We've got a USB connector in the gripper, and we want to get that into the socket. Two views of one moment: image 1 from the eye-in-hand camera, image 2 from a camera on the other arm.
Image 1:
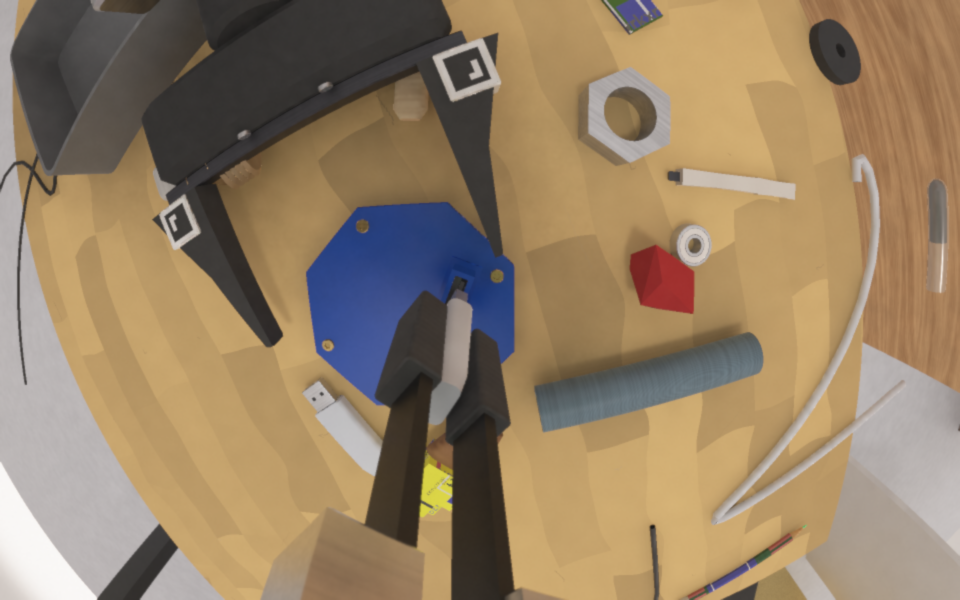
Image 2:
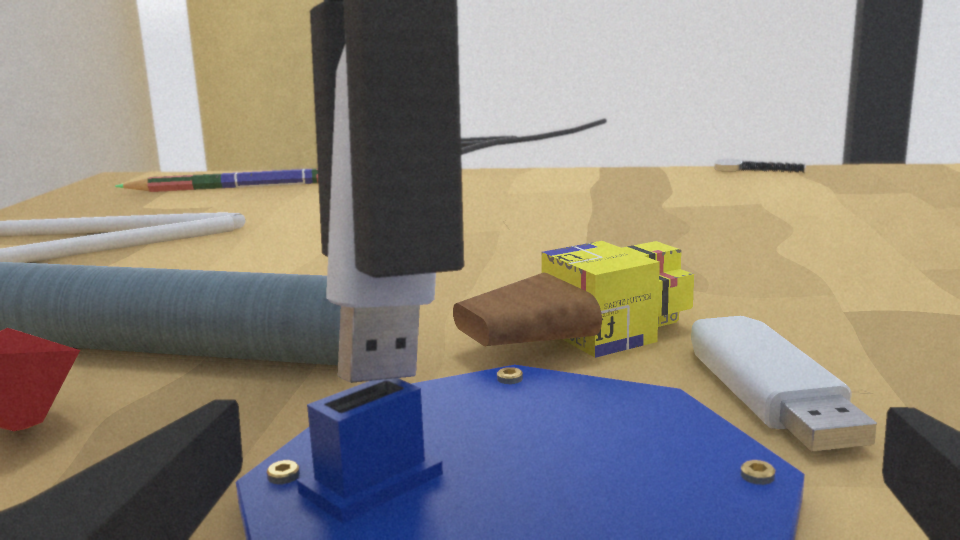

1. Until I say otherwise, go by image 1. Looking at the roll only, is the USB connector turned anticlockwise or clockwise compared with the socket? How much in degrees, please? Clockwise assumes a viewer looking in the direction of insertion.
7.0° clockwise
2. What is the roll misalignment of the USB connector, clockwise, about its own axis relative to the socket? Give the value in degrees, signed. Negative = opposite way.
7.0
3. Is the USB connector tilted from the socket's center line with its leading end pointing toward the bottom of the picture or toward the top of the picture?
Up
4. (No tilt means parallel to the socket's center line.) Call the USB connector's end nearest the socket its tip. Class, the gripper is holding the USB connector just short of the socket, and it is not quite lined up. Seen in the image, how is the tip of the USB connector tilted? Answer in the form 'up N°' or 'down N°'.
up 11.9°
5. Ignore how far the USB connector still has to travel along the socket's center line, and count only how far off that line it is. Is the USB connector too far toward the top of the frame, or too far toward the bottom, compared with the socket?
Too far toward the bottom
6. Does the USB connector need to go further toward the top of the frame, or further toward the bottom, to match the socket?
Further toward the top
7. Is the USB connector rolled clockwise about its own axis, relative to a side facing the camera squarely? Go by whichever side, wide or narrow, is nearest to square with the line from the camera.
Yes
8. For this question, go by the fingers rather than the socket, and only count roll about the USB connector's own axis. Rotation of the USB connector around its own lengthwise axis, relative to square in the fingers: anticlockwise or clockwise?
Anticlockwise
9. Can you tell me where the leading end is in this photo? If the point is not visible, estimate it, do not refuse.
(454, 304)
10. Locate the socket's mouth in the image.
(455, 293)
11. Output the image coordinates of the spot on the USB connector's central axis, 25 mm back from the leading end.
(448, 342)
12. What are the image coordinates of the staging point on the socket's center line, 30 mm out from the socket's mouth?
(448, 318)
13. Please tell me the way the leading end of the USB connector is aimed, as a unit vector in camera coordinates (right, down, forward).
[0.02, -0.44, 0.90]
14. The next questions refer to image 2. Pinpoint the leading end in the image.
(377, 376)
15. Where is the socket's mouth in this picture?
(364, 396)
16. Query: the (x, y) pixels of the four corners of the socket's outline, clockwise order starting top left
(322, 404), (386, 379), (405, 388), (340, 413)
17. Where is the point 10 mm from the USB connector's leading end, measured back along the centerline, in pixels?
(380, 314)
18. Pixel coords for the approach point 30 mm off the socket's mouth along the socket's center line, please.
(350, 209)
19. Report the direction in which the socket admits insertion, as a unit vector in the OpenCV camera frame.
[0.03, 0.96, 0.29]
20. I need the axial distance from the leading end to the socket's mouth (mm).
1.9
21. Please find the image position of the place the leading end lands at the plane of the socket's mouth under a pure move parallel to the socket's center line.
(378, 387)
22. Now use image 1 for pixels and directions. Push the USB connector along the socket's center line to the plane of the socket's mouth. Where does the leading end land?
(455, 303)
